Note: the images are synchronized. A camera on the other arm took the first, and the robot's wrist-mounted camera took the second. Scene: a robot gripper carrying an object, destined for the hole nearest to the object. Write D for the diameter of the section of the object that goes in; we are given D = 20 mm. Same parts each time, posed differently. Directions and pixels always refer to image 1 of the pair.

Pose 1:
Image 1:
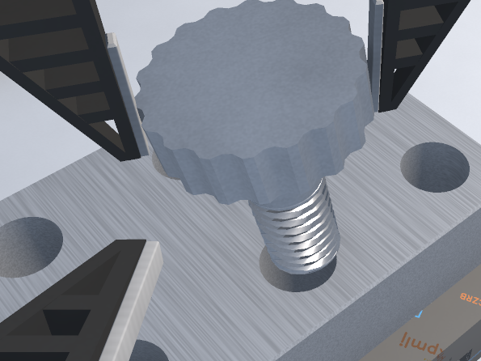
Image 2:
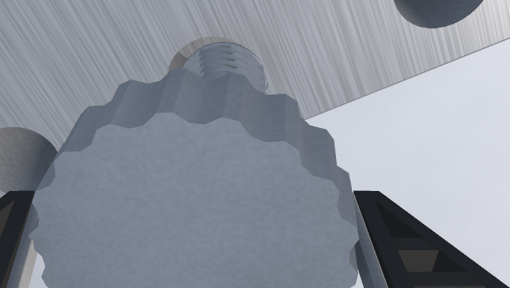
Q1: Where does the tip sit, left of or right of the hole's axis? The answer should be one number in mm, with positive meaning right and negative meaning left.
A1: 2.1
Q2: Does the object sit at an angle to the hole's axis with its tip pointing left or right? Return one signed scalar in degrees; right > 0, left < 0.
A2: 8
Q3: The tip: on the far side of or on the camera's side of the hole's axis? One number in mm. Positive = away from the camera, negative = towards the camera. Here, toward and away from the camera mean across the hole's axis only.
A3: 1.7

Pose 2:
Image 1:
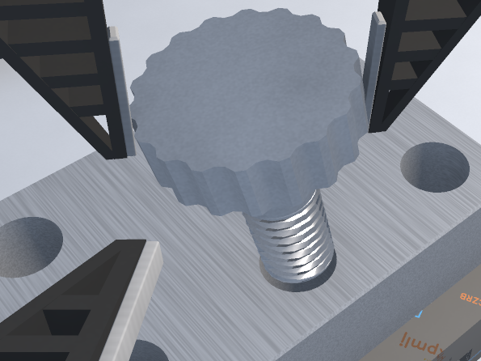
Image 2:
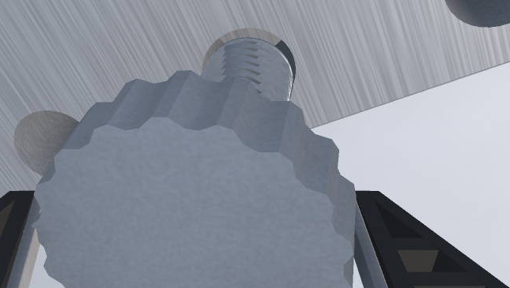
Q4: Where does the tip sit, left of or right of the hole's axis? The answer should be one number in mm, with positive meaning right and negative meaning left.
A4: 0.3
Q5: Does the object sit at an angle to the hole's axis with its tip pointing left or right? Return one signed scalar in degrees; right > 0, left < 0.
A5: 8
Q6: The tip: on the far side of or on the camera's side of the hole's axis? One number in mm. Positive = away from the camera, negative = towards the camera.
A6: 0.1

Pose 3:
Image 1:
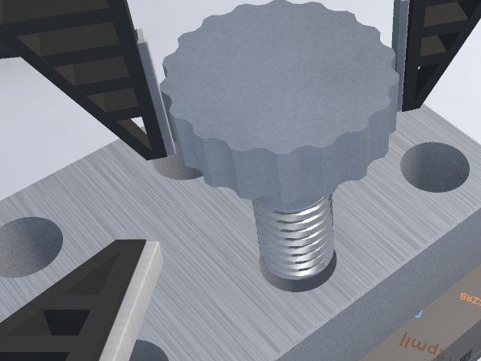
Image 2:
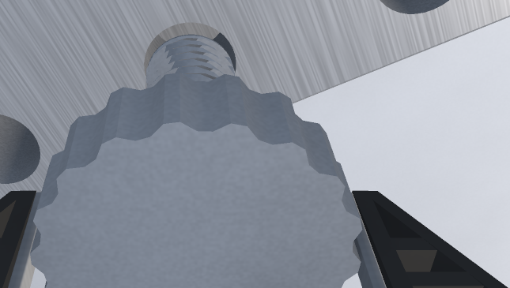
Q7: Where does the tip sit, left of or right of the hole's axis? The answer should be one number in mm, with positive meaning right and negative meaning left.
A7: 0.0
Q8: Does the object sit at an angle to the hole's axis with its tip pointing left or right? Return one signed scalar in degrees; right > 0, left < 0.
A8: 0
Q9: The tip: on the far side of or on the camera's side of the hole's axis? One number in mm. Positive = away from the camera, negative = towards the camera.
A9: 0.0
